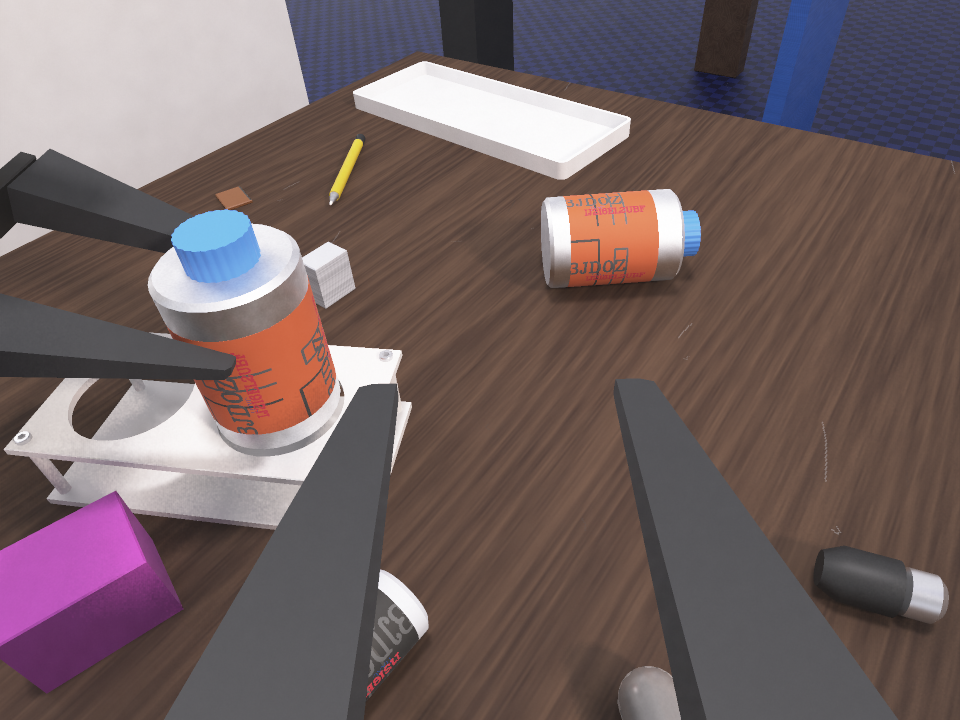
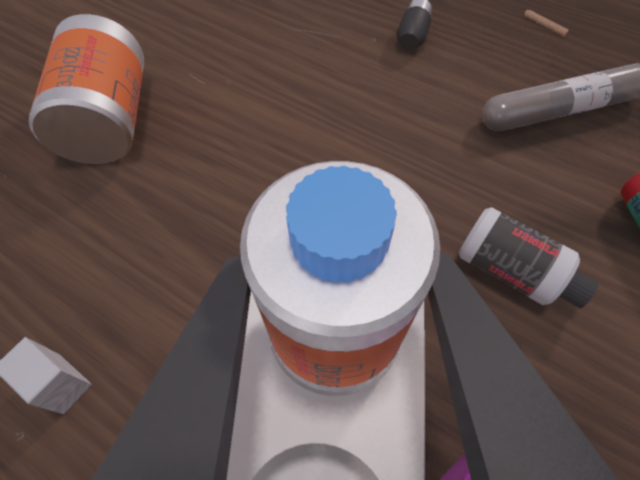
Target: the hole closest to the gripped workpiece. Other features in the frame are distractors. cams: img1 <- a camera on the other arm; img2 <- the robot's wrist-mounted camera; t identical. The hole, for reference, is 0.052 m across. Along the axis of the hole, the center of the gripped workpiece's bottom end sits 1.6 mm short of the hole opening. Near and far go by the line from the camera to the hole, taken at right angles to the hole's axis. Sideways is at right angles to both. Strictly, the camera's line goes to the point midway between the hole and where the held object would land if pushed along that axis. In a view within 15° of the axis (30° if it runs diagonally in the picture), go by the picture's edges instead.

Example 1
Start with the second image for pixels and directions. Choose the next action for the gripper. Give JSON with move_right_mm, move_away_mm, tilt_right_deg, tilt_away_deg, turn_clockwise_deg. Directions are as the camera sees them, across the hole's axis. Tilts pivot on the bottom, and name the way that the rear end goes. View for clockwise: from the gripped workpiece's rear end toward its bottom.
{"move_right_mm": -0.2, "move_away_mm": 0.0, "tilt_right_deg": 0, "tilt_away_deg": 0, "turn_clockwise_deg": 0}
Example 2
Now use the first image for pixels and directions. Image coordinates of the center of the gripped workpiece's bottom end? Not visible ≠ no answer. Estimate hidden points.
(280, 404)
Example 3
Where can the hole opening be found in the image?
(281, 406)
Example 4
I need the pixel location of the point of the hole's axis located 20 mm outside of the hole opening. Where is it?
(268, 371)
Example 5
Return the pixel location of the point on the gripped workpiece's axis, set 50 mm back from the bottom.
(242, 309)
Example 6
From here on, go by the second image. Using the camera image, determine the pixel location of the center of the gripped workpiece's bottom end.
(335, 325)
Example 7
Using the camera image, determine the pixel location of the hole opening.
(335, 327)
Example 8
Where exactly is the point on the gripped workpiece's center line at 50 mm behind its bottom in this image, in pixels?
(338, 271)
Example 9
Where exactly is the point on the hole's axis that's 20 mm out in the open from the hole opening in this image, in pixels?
(335, 309)
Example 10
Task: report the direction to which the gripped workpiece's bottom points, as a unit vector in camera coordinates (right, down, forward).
[0.02, 0.48, 0.88]
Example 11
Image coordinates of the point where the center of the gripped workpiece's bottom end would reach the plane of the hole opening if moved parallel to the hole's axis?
(335, 327)
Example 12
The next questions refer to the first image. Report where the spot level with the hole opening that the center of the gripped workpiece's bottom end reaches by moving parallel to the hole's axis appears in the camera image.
(281, 406)
